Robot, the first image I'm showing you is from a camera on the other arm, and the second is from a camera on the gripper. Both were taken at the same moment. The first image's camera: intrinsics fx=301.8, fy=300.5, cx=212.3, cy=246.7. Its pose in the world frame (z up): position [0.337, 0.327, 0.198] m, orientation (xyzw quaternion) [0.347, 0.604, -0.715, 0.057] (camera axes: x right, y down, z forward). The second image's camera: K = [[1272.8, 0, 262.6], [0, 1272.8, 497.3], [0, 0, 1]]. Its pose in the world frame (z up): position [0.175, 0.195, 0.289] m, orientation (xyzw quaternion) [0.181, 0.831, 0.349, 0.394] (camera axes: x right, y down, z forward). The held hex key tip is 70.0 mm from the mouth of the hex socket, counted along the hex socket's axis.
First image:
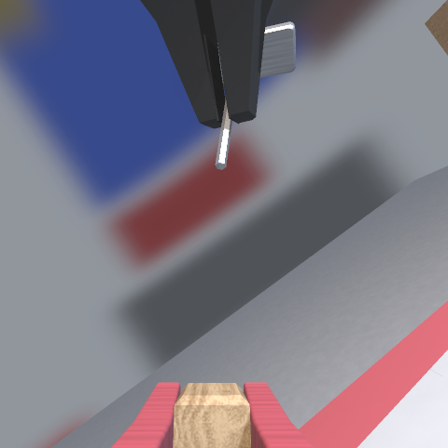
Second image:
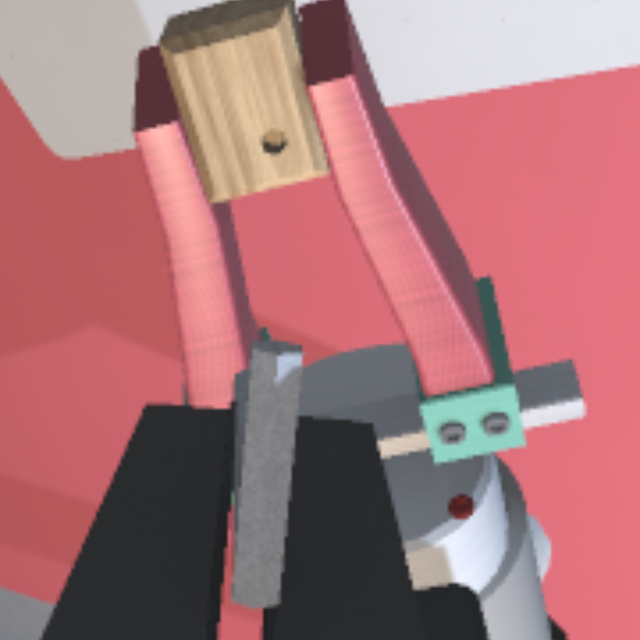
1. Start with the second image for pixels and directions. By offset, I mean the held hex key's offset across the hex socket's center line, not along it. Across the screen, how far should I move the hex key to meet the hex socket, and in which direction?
1 mm to the left
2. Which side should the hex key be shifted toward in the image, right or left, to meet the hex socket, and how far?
Left, 1 mm
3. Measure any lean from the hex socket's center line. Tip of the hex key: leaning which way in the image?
Left
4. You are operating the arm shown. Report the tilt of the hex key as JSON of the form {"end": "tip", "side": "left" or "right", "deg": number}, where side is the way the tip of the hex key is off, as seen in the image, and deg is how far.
{"end": "tip", "side": "left", "deg": 3}
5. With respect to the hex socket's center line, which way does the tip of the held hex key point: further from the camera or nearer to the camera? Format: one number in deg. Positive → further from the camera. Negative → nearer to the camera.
+13
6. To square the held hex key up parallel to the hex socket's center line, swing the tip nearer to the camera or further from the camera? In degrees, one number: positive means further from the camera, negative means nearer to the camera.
-13
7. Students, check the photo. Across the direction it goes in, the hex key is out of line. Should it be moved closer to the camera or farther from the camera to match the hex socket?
Closer
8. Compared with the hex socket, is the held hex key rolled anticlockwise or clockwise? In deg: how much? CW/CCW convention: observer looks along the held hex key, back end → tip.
Hard to tell from this view: probably between 24° clockwise and 9° anticlockwise. I'd look again from closer, or from another side.
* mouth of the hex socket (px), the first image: [222, 391]
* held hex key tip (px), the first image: [220, 166]
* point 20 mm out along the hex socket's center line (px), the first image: [221, 318]
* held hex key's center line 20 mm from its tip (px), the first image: [226, 125]
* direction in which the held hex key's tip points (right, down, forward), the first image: [-0.12, 0.88, -0.46]
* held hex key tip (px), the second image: [249, 383]
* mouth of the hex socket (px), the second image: [274, 142]
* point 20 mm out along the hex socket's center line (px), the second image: [267, 191]
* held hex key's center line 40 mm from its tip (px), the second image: [255, 538]
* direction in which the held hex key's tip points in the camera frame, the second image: [-0.02, -0.37, 0.93]
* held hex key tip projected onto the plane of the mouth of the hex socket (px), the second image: [277, 152]
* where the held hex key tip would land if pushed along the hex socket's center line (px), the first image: [223, 392]
